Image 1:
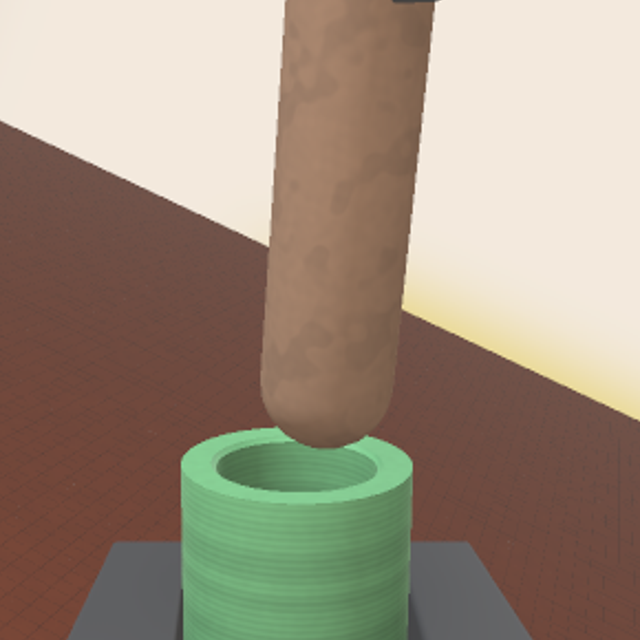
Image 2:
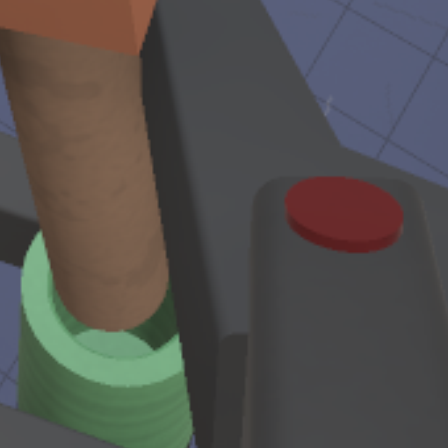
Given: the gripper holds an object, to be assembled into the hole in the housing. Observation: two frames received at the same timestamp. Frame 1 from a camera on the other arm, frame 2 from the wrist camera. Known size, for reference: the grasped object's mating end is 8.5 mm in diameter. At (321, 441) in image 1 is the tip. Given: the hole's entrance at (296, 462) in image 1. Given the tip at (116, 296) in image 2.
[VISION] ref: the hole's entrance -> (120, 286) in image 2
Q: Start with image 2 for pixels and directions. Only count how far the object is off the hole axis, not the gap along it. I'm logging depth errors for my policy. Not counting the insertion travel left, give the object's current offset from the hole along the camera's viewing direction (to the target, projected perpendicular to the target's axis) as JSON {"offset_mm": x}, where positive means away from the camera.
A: {"offset_mm": -1.6}
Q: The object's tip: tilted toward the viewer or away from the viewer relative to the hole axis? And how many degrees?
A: Away, 1.9°
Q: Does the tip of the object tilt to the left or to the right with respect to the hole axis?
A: Right
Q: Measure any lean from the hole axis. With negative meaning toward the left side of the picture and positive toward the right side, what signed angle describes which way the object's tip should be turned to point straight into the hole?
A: -8.5°
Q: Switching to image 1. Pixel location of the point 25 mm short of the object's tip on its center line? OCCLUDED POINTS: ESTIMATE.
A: (355, 54)
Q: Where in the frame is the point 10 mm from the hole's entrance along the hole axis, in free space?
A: (298, 313)
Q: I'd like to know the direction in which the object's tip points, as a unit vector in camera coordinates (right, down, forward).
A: [-0.06, 0.92, 0.38]
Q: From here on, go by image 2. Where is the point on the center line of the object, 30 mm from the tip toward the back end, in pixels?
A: (71, 64)
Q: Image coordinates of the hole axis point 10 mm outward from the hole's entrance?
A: (129, 218)
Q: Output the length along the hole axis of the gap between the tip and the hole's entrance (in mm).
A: 1.5 mm
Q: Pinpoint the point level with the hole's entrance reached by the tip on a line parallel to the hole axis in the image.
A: (114, 305)
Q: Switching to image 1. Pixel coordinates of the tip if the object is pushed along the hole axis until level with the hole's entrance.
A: (321, 462)
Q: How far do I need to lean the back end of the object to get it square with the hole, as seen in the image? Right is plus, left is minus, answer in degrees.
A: -3.6°
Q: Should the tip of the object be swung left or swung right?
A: It should be swung right.
